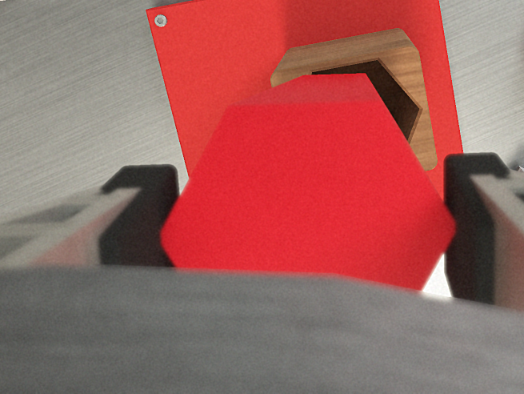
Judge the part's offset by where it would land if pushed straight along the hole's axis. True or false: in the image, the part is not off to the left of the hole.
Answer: False
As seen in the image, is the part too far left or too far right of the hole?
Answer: Too far left
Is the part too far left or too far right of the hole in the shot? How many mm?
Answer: Left, 6.4 mm
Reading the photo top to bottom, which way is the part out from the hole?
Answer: Toward the top
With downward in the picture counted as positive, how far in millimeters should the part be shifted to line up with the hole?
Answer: +1.6 mm
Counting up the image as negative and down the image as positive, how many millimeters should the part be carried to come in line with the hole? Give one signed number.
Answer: +1.6 mm
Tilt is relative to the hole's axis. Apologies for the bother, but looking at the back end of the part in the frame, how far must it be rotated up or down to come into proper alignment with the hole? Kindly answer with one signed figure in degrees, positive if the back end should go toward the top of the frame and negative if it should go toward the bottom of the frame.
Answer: -8.7°
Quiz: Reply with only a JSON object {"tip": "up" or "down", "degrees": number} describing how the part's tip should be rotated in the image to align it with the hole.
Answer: {"tip": "up", "degrees": 8.7}
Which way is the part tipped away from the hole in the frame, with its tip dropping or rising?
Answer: dropping
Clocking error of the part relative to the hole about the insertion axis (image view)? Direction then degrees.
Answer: CW 9.0 deg
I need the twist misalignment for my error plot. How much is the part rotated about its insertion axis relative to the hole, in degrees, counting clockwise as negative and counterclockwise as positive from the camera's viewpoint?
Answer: -9.0°
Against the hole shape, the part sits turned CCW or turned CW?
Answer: CW
